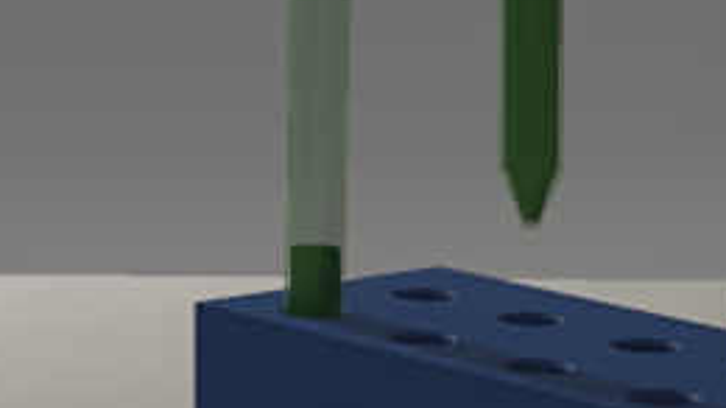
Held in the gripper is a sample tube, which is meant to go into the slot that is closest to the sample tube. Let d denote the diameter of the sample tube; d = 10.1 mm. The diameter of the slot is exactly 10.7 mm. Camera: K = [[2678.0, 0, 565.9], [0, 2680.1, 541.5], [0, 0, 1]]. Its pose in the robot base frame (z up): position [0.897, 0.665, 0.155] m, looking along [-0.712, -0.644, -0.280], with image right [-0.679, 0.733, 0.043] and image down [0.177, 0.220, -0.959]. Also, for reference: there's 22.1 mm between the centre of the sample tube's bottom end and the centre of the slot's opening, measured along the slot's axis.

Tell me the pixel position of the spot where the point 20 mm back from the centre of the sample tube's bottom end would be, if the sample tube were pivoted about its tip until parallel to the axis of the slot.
(536,98)
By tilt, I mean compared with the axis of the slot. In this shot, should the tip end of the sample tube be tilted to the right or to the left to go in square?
It should be tilted to the left.
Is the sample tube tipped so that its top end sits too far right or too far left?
left
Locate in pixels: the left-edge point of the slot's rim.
(503,364)
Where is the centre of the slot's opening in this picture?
(536,366)
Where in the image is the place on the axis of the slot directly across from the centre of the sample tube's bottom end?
(542,227)
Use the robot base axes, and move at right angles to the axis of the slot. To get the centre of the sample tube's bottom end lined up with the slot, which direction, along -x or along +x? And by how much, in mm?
0.9 mm -x
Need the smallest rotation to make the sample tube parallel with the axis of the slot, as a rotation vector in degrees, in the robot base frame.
[-4, 1, 0]
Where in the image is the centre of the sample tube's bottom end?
(531,227)
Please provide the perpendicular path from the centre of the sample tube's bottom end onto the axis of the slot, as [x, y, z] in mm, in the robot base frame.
[-0.9, 1.5, 0.0]
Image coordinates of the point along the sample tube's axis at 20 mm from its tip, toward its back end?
(531,97)
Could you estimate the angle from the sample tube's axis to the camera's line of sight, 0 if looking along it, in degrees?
84
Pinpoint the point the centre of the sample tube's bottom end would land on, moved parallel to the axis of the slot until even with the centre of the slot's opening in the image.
(525,365)
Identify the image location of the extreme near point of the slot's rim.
(536,373)
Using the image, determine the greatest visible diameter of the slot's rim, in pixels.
67
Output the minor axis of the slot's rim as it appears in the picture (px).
15
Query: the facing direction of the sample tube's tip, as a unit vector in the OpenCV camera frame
[0.00, 0.97, 0.23]
